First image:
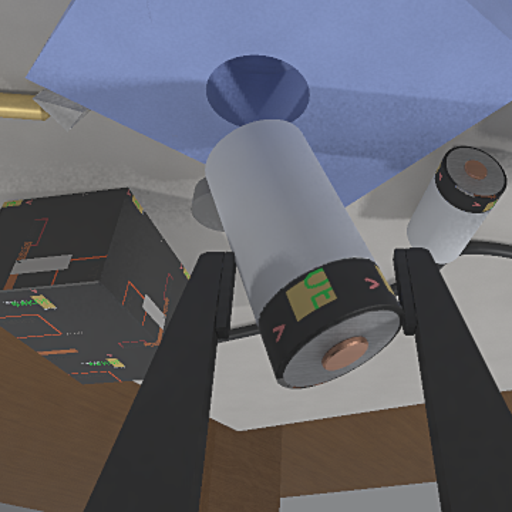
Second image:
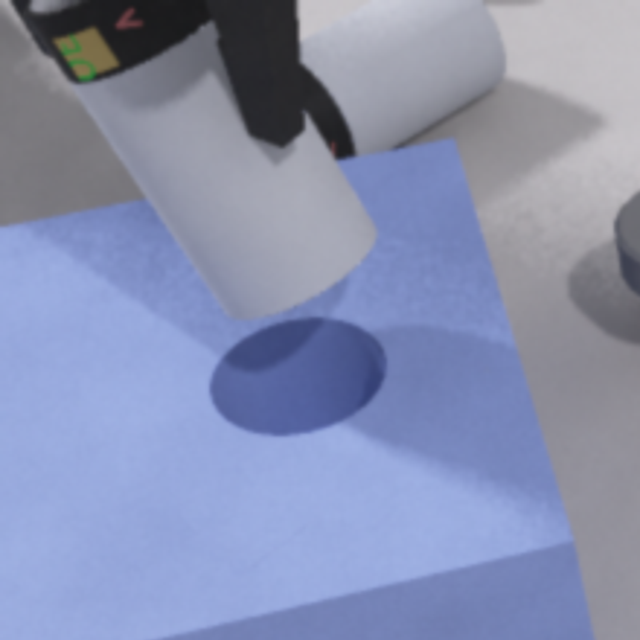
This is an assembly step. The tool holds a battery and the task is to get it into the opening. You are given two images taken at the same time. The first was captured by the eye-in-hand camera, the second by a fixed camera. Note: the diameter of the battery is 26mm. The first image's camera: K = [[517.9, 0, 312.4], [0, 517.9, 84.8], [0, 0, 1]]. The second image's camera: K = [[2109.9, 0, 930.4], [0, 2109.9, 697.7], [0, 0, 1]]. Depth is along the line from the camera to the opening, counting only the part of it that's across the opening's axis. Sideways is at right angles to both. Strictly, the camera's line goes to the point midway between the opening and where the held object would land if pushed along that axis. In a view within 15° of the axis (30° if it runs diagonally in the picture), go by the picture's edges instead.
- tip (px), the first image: (256, 158)
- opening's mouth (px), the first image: (258, 94)
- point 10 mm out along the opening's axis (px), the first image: (255, 122)
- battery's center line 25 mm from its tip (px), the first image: (293, 239)
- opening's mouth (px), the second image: (298, 375)
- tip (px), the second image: (301, 271)
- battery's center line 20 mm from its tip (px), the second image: (228, 156)
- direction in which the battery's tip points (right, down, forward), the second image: [0.36, 0.71, 0.60]
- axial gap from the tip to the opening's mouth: 15.9 mm
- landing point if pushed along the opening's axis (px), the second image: (326, 350)
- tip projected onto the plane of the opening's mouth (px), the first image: (260, 112)
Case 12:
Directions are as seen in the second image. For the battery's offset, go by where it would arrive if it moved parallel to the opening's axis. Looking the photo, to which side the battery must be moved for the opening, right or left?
Left
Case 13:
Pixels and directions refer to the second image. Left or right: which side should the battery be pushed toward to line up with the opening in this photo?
left
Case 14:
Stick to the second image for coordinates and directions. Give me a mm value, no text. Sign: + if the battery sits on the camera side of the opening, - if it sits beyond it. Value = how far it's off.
-4.1
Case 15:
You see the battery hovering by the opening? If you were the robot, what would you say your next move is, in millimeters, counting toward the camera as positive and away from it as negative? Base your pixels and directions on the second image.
+4.1 mm
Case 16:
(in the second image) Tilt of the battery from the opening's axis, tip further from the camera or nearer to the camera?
nearer
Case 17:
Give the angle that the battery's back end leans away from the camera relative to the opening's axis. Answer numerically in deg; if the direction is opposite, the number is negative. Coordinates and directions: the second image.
18
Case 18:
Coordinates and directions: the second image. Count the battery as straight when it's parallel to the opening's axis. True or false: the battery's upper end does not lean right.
true
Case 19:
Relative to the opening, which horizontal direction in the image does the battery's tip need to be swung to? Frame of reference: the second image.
Left
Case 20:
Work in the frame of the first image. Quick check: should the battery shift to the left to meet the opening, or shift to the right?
It should shift to the left.
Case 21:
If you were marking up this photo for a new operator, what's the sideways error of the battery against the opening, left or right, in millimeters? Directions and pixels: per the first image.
Right, 1.1 mm
